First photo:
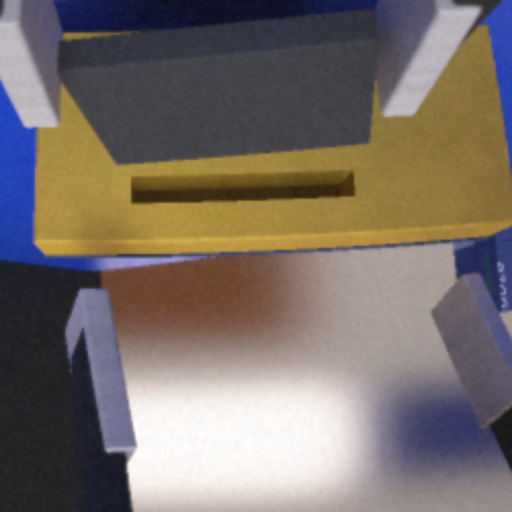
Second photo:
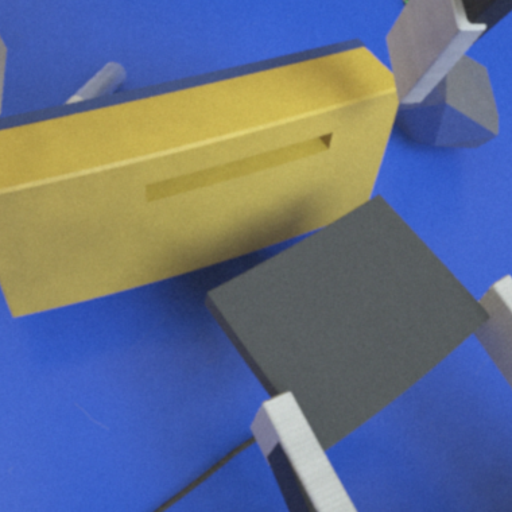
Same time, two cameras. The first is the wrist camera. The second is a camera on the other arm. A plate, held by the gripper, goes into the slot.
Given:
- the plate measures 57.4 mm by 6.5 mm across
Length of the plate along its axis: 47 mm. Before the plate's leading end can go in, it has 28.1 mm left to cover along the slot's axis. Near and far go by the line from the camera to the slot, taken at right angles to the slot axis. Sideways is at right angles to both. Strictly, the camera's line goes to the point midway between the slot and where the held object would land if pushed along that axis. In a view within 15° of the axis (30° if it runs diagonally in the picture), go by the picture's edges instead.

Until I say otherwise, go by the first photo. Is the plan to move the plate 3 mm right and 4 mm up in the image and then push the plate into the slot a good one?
Not yet. That move goes the wrong way. Swing the plate's back end 11 deg right and 7 deg down in the image, pivoting on its leading end. Shift the plate 3 mm right and 4 mm down in the image. Then push it straight in.
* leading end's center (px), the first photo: (241, 142)
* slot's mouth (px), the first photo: (244, 187)
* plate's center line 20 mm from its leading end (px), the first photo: (230, 105)
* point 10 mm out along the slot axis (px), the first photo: (248, 178)
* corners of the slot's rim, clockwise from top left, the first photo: (131, 176), (353, 169), (355, 196), (131, 203)
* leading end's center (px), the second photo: (298, 246)
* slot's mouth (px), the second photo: (243, 167)
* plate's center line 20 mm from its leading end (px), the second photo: (345, 304)
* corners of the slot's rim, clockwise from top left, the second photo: (145, 184), (332, 132), (328, 149), (146, 202)
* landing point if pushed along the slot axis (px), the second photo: (252, 175)
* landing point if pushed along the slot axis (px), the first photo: (231, 170)
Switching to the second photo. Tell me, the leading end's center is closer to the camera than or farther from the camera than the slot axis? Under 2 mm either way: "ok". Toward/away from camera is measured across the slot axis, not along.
farther
